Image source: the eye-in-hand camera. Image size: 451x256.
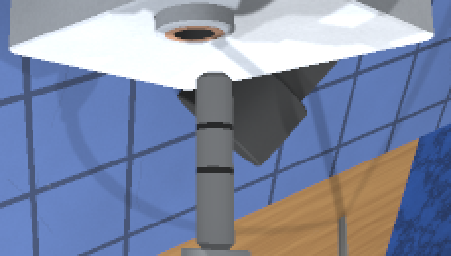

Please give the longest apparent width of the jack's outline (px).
41 px

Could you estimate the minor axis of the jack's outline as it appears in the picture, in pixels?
12 px

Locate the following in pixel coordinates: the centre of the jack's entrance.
[194, 34]

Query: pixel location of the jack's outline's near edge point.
[193, 28]

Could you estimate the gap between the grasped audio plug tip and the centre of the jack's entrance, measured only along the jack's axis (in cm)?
0.7 cm

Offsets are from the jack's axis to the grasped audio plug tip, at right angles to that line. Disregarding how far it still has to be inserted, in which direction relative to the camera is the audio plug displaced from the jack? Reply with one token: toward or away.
away

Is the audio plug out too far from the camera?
Yes

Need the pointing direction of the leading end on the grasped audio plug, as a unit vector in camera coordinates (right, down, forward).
[0.03, -0.98, 0.19]

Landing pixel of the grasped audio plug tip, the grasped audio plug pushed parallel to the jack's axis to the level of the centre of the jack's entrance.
[212, 36]

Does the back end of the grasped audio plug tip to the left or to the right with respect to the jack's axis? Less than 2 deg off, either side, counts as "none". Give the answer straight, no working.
none

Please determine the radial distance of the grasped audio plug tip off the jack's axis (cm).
0.4 cm
